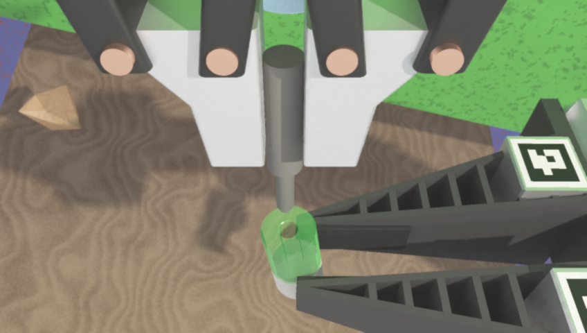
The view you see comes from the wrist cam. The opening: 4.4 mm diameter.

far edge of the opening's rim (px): (286, 221)
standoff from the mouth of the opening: 0.5 cm
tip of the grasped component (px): (285, 208)
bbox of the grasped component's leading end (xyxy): [279, 204, 290, 212]
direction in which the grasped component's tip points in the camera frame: [0.00, 0.70, 0.71]
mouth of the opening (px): (288, 229)
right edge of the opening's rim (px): (297, 227)
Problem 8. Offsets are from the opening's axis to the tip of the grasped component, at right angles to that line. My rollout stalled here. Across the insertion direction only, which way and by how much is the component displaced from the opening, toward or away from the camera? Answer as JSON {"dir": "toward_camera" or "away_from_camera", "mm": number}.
{"dir": "away_from_camera", "mm": 2}
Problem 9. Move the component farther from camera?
No
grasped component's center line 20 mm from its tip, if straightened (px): (272, 150)
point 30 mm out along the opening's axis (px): (267, 143)
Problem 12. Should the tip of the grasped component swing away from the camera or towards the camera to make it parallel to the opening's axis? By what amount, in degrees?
away, 5 deg
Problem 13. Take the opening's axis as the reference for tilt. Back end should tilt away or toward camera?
toward
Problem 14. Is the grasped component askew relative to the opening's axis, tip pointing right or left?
left
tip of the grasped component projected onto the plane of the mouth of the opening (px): (288, 221)
